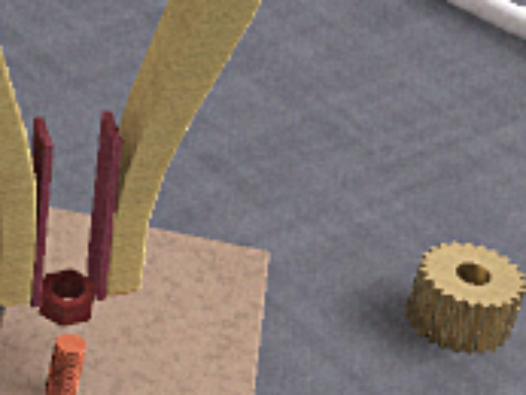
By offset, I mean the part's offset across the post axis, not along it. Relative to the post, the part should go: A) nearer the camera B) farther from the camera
A

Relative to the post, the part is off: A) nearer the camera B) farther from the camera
B

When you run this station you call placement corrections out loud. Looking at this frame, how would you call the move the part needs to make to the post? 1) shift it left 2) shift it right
2
